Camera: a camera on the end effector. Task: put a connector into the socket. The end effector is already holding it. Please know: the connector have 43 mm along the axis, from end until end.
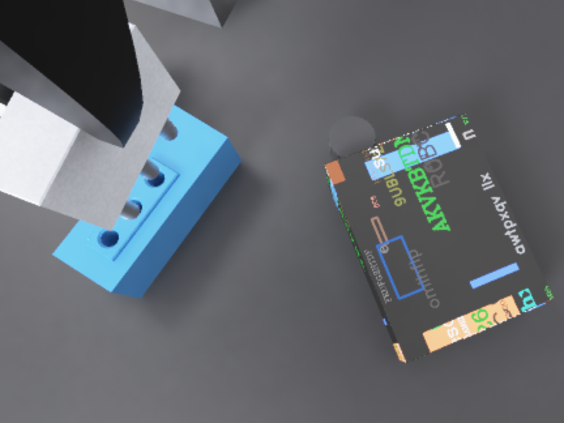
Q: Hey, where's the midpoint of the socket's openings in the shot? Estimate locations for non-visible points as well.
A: (132, 207)
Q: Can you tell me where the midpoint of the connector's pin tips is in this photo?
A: (150, 171)
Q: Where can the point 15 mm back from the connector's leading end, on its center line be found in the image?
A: (125, 152)
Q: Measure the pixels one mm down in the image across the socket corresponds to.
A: 3.0
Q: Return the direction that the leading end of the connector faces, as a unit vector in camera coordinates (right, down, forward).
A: [-0.10, 0.13, 0.99]
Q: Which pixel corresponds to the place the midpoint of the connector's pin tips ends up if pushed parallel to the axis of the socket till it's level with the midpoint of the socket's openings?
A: (184, 200)
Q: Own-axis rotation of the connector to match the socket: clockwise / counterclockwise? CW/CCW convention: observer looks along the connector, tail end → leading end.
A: clockwise
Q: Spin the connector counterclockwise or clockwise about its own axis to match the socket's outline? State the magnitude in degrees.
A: clockwise, 11 degrees
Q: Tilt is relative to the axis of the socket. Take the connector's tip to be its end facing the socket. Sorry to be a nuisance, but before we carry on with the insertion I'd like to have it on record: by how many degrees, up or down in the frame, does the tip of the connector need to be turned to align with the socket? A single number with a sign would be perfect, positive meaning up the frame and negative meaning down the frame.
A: -4°
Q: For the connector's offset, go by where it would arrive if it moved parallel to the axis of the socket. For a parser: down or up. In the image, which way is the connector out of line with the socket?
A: up
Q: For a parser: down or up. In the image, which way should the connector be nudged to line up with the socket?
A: down
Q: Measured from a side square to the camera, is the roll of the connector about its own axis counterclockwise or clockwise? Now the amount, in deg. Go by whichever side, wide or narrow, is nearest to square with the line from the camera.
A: counterclockwise, 16 degrees
